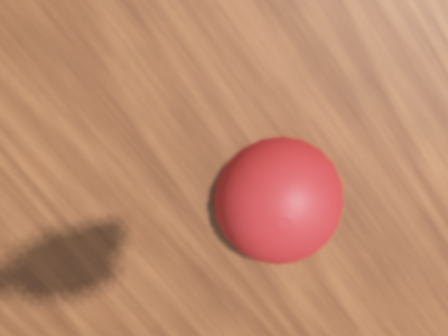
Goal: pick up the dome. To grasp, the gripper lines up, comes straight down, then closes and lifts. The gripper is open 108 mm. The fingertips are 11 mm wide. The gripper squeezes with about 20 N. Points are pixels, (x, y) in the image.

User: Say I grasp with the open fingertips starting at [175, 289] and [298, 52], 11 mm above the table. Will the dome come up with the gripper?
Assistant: No
